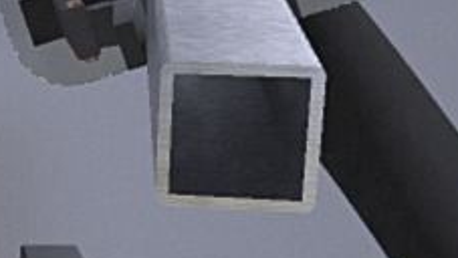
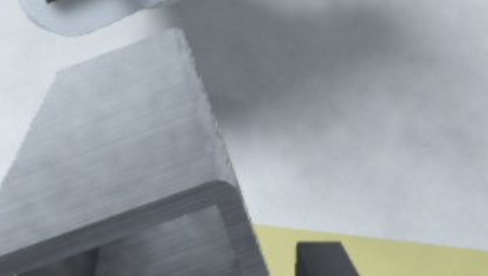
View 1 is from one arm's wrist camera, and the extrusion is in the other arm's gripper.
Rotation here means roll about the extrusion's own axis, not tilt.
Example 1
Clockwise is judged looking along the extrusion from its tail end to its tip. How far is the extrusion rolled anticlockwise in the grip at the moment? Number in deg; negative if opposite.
20
